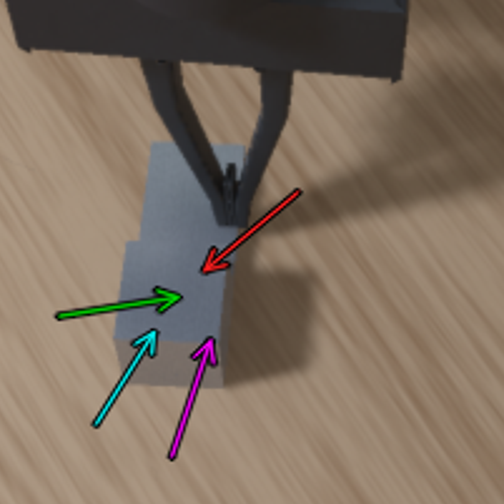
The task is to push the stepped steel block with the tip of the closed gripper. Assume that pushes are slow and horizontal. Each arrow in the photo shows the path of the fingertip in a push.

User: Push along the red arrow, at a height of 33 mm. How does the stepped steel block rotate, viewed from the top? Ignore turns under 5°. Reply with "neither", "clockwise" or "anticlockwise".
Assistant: clockwise
